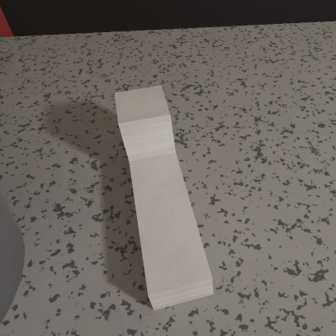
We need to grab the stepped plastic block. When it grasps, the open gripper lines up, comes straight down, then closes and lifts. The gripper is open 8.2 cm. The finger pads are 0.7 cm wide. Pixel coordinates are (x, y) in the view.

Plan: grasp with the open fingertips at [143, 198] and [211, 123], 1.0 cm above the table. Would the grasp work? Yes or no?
No
